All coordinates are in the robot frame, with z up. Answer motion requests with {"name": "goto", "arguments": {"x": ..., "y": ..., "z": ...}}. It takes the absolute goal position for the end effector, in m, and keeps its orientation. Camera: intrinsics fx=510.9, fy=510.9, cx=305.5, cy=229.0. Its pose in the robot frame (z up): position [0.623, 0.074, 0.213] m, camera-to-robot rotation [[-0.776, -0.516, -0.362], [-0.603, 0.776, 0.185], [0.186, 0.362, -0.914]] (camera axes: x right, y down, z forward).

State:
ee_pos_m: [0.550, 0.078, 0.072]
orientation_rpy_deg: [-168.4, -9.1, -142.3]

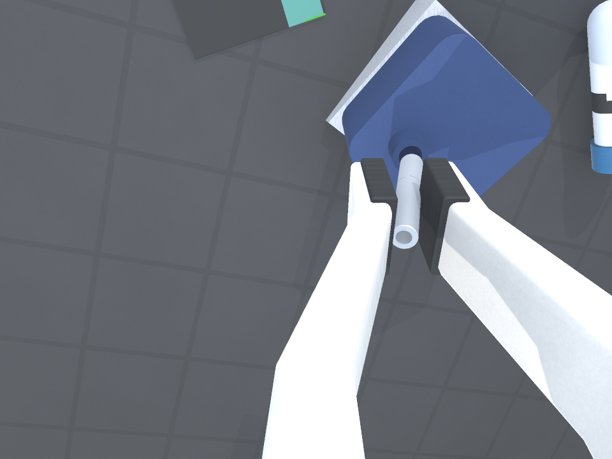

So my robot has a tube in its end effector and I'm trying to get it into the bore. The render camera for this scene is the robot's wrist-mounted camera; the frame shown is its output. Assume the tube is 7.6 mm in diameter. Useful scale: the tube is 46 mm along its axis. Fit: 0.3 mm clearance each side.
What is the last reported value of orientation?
[-168.4, -9.1, -142.3]
